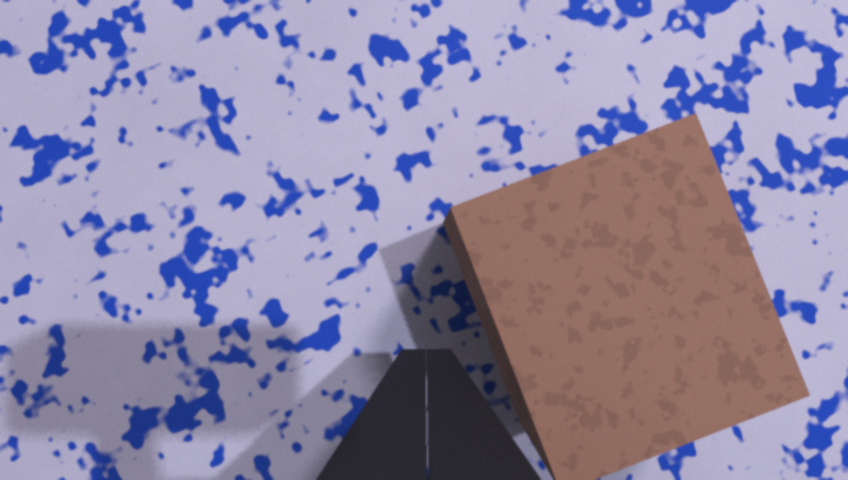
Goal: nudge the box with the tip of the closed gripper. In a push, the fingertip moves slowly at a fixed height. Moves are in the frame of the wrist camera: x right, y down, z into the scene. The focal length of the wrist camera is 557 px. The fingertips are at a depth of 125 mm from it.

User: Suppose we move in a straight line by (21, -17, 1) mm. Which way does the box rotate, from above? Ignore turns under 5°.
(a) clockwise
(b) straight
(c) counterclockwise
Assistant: a
